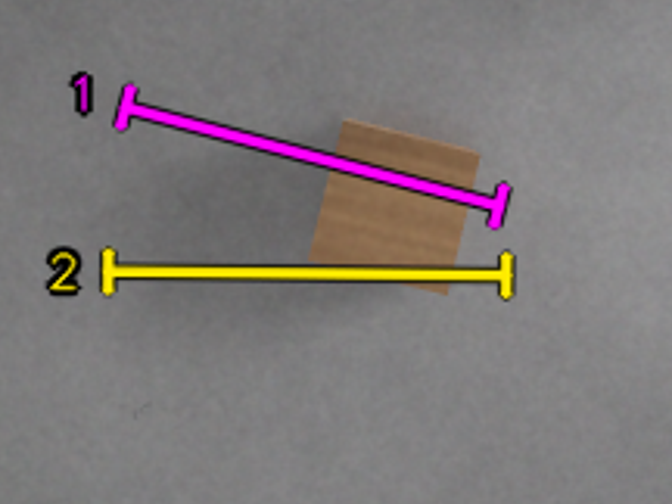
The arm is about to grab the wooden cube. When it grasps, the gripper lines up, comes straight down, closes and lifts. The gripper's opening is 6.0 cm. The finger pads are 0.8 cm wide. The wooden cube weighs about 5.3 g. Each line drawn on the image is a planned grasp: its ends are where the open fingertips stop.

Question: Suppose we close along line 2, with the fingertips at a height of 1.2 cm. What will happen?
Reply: A finger catches its edge, and pushes it aside.
